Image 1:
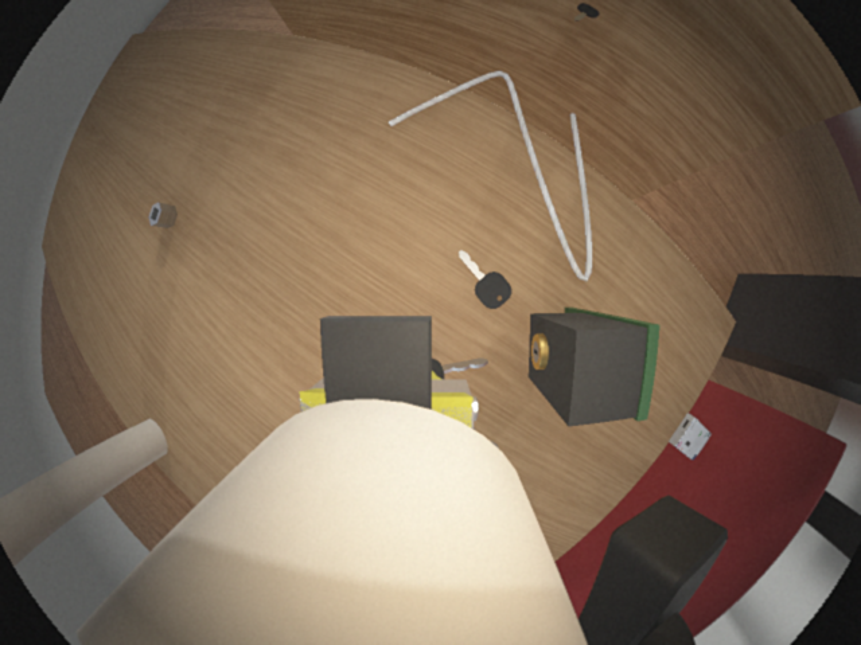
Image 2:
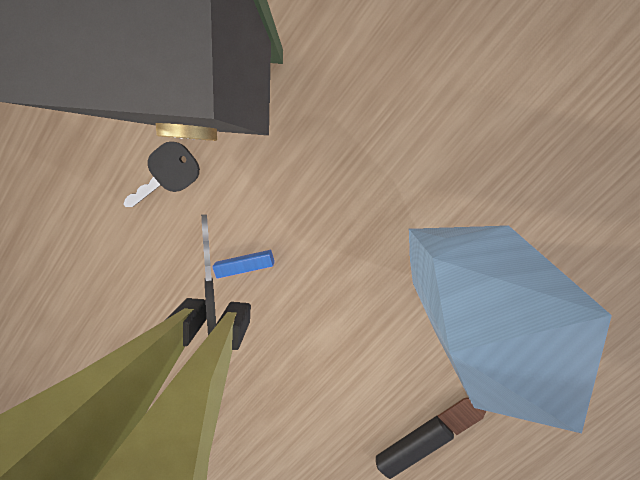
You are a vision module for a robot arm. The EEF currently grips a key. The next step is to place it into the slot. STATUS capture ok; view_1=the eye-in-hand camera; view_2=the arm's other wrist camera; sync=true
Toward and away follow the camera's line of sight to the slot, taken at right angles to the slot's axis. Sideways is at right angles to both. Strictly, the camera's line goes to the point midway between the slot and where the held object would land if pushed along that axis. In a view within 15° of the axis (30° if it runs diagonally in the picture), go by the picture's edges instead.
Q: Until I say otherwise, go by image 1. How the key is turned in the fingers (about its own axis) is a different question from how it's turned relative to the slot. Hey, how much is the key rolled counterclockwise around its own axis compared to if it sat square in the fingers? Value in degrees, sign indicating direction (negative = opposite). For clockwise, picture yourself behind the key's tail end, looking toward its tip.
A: -19.1
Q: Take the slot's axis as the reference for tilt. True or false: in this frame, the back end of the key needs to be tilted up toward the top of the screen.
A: True
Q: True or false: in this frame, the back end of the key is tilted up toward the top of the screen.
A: False
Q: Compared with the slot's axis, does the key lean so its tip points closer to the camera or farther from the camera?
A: Farther
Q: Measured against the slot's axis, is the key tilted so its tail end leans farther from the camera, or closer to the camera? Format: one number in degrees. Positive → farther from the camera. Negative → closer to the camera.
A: -10.8
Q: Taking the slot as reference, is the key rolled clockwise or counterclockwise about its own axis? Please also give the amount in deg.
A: 20.2° clockwise
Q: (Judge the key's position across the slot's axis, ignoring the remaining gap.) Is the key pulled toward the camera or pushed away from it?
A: pushed
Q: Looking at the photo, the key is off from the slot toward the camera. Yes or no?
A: No
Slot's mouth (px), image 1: [535, 351]
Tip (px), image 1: [487, 361]
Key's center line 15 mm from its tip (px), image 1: [461, 366]
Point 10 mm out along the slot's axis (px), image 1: [519, 352]
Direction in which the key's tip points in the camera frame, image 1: [0.98, -0.16, 0.13]
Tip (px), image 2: [204, 214]
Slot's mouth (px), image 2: [188, 138]
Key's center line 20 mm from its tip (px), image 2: [207, 264]
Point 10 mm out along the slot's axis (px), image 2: [189, 166]
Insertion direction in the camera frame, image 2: [0.07, -0.96, -0.28]
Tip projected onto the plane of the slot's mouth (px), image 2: [201, 139]
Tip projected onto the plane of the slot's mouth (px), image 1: [535, 359]
